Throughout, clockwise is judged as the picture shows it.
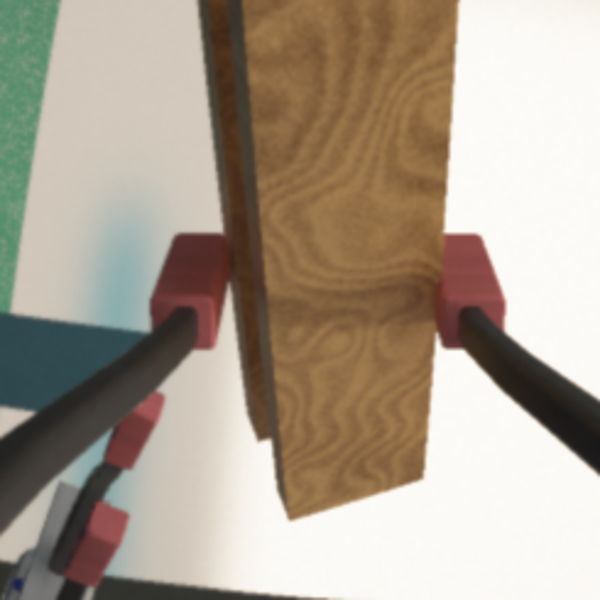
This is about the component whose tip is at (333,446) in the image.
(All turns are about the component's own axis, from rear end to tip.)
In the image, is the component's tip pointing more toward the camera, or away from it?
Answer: away
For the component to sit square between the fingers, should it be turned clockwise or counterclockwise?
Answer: clockwise
